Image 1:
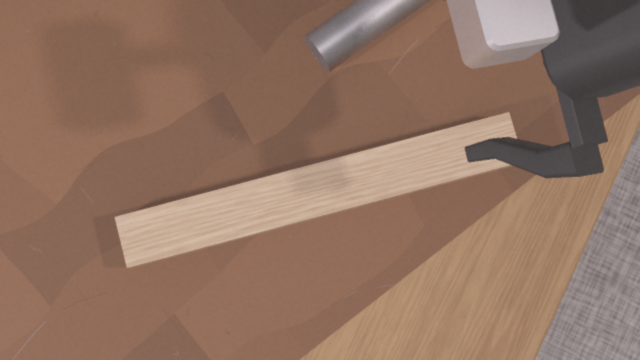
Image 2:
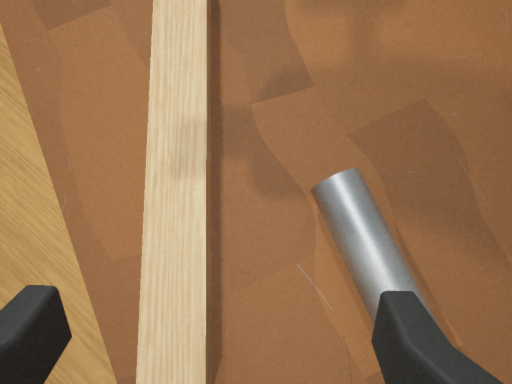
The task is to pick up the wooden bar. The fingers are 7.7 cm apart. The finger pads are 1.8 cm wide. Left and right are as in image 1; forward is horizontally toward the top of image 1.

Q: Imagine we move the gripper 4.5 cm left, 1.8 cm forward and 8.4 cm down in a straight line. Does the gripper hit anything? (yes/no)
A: yes
